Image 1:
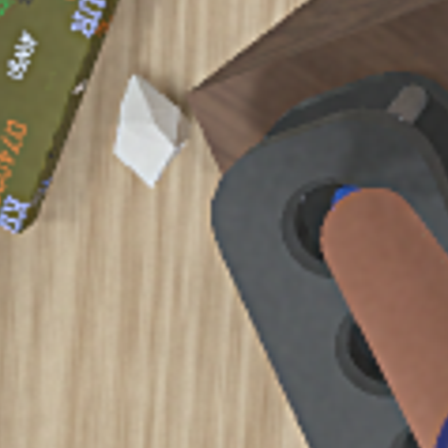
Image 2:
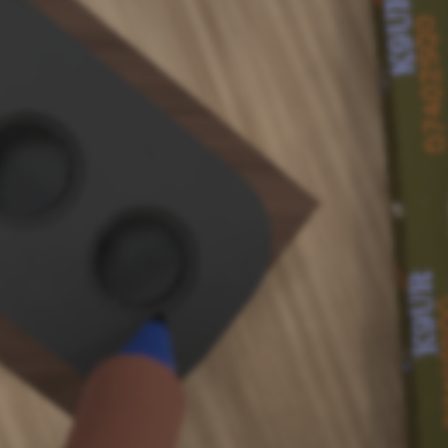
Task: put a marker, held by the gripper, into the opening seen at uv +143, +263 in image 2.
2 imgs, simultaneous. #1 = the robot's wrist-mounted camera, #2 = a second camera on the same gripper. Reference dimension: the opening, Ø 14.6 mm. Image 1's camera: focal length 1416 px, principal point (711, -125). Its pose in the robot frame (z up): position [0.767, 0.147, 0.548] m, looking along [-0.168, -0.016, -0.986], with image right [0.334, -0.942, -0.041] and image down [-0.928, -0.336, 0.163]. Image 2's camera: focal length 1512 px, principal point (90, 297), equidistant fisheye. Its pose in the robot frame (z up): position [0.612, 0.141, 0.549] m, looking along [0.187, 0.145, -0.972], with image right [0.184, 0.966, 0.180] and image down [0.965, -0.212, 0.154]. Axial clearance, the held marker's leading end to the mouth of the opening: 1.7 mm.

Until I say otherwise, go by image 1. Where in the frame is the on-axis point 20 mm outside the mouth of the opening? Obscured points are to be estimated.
(294, 281)
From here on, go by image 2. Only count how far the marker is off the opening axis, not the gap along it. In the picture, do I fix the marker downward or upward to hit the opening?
Fix it upward in the picture.
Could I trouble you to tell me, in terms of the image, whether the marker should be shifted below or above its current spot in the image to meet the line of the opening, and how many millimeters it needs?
Above, 7.8 mm
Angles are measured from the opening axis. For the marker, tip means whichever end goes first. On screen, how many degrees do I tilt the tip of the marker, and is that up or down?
17°, down
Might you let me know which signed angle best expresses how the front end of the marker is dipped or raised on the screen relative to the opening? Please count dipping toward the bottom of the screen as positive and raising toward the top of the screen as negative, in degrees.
-17°
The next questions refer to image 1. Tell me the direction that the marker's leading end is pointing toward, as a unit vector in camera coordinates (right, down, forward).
[-0.41, -0.07, 0.91]
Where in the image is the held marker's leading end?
(340, 188)
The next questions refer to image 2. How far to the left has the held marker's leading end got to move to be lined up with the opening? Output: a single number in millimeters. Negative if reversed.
+2.2
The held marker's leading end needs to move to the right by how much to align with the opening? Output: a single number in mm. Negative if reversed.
-2.2
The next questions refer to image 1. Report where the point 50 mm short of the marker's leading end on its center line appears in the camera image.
(403, 288)
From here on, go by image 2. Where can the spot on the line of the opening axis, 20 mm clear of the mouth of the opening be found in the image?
(174, 282)
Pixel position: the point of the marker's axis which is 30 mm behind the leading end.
(130, 415)
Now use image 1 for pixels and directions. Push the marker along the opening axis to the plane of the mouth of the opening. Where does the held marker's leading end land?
(343, 184)
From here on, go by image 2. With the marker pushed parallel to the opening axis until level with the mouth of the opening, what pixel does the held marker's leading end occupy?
(157, 313)
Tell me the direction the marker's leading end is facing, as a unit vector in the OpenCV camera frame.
[0.17, -0.44, 0.88]
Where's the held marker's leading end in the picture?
(160, 315)
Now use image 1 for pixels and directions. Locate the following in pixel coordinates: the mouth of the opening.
(333, 228)
